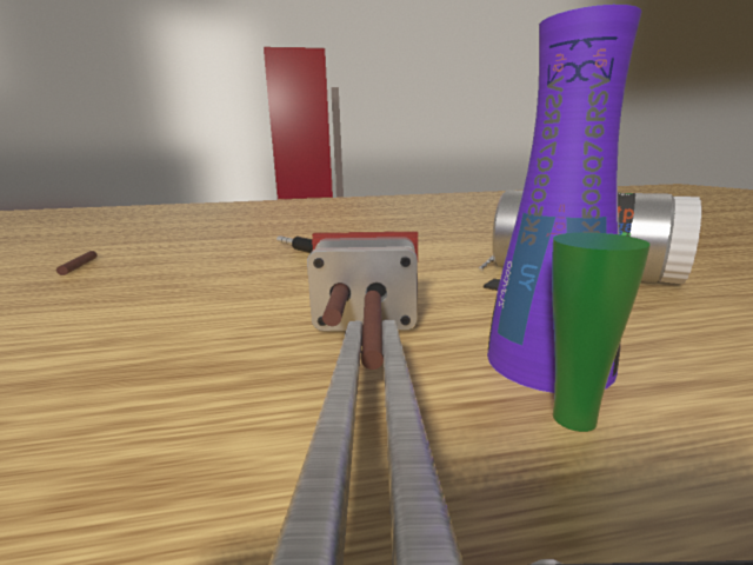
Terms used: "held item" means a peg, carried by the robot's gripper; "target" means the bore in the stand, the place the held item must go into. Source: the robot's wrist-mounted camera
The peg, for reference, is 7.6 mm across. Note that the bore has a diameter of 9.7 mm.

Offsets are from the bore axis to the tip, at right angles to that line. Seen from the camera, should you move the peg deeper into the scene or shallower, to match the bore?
Shallower
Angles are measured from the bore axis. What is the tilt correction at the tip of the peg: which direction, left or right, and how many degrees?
Right, 2°
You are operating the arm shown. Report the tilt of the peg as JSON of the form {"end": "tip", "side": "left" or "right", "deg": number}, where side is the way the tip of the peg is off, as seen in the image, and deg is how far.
{"end": "tip", "side": "left", "deg": 2}
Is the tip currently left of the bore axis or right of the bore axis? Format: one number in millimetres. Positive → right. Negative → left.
-1.5
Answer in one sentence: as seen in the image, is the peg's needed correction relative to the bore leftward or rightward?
Its needed correction is rightward.
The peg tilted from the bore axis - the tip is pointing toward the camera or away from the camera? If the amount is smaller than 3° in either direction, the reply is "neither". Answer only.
toward
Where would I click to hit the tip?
(372,298)
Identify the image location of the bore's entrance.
(376,292)
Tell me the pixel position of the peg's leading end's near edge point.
(373,290)
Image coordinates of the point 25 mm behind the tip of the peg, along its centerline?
(372,323)
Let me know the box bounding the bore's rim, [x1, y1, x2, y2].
[366, 282, 386, 302]
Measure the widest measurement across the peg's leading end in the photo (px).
17
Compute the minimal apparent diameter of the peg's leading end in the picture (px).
15
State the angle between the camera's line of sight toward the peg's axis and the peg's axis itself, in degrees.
24
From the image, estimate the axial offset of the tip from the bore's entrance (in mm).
3.7
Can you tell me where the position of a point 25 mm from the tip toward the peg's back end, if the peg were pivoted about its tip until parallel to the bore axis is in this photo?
(370,319)
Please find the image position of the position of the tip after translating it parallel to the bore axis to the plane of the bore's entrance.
(372,295)
